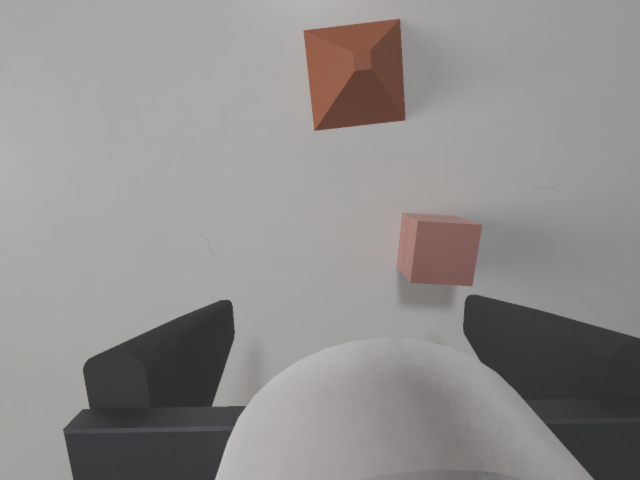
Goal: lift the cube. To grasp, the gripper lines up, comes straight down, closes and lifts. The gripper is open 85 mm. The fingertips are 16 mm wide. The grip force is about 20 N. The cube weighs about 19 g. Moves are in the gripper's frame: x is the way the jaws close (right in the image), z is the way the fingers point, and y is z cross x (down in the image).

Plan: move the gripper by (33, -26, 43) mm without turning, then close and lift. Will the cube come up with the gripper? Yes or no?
Yes
